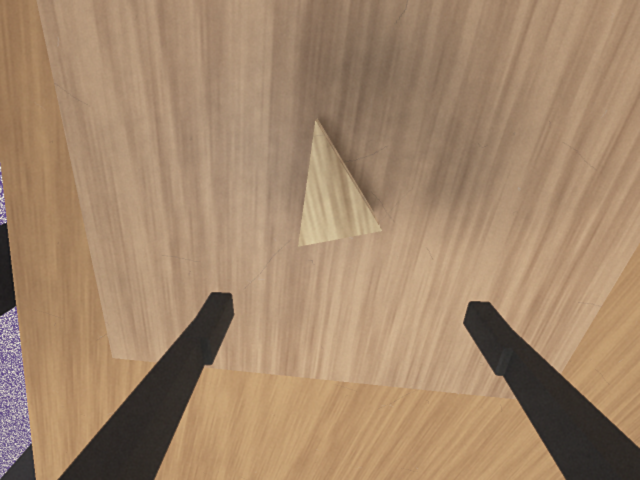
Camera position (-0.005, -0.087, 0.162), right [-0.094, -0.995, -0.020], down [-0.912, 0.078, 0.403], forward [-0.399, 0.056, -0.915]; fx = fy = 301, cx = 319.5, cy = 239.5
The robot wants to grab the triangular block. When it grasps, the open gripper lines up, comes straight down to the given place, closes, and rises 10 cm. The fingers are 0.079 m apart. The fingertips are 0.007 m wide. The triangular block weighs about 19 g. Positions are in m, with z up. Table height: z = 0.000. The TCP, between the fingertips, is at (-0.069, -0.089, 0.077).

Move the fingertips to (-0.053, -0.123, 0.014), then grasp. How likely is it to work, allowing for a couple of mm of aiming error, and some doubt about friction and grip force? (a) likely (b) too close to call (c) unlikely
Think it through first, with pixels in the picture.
Open fingertips: (328, 200) and (484, 205)
Their height above the table: 0.014 m
Way in: a finger hits the triangular block at (327, 199).
Answer: c
